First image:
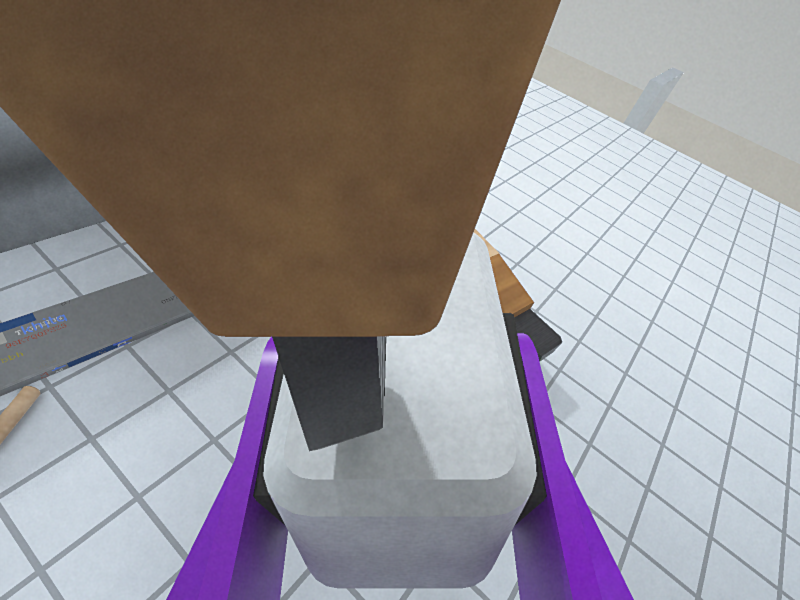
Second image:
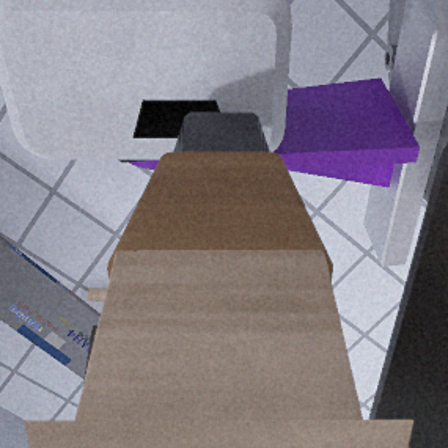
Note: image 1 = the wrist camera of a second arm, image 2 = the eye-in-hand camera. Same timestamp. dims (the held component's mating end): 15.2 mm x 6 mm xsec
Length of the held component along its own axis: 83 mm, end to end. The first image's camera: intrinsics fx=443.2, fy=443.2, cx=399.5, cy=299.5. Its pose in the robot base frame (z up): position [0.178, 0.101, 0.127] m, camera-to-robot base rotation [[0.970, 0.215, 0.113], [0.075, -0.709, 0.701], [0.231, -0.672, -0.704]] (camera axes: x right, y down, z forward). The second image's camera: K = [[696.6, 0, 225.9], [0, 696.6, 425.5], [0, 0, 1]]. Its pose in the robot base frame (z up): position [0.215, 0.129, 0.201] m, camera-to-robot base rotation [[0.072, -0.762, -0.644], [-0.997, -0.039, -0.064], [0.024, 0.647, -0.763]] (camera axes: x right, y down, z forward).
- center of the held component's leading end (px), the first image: (354, 387)
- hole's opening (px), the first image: (357, 353)
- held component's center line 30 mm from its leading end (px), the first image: (306, 43)
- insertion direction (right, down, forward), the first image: [0.00, 0.71, 0.70]
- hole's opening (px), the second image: (180, 119)
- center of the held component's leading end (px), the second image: (221, 127)
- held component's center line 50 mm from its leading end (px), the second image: (220, 378)
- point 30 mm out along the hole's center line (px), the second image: (170, 244)
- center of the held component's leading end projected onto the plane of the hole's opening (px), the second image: (221, 117)
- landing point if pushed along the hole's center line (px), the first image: (356, 403)
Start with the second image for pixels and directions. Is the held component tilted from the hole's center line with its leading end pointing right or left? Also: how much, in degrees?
0 degrees
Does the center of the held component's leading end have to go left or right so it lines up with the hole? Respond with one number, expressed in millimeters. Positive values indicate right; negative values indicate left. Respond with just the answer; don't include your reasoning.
-6.4
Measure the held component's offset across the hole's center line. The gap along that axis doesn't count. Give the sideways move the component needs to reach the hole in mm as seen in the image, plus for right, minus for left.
-6.4 mm
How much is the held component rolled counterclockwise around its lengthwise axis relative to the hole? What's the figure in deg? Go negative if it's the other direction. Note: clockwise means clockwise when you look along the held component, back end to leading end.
0
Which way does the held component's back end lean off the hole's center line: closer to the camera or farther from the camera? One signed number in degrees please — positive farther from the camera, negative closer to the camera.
0
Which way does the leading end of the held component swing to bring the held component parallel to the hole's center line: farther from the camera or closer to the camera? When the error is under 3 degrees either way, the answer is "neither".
neither
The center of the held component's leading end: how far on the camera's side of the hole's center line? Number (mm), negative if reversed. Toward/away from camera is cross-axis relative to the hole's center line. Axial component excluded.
0.8
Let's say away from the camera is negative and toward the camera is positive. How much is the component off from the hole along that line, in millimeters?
+0.8 mm
